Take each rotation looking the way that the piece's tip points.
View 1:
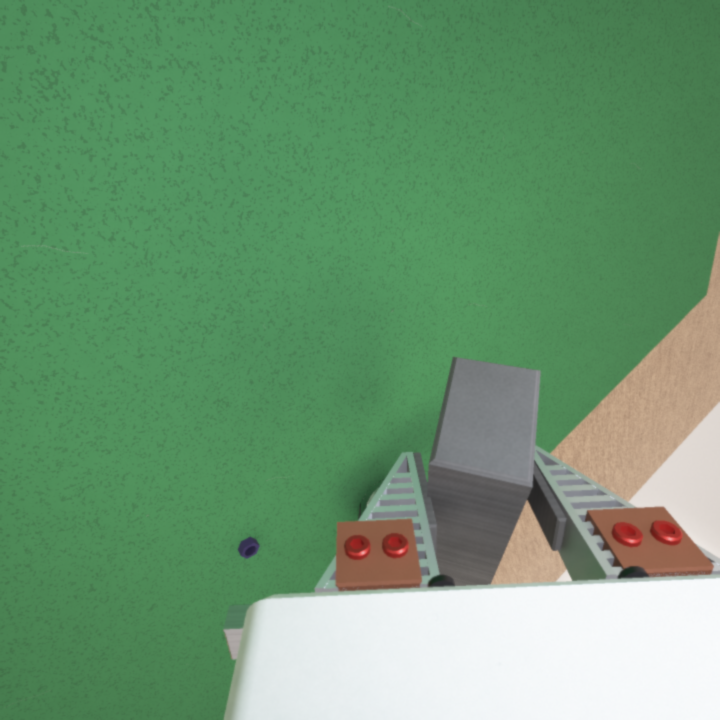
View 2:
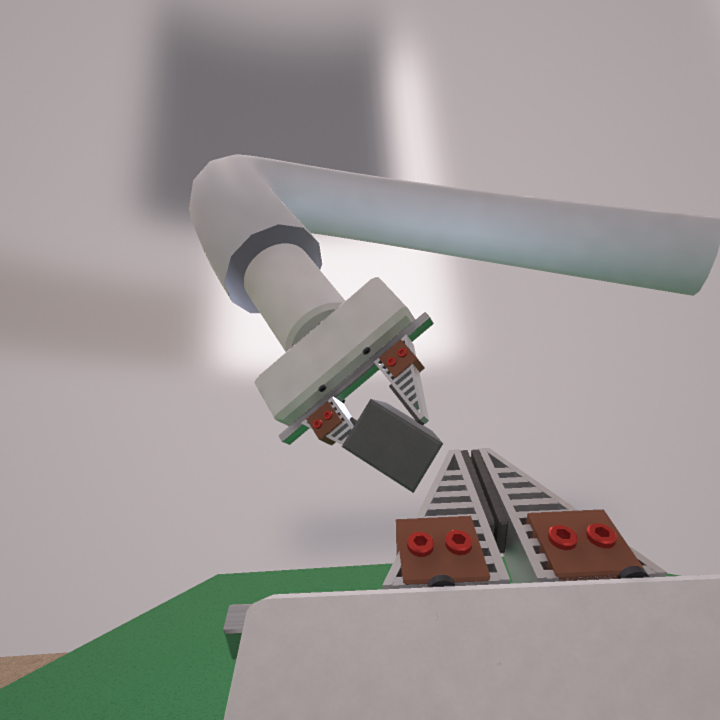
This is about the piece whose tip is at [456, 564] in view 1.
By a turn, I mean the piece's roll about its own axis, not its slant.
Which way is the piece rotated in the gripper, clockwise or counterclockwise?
clockwise

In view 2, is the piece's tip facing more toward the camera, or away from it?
toward

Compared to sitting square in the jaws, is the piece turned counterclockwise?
no
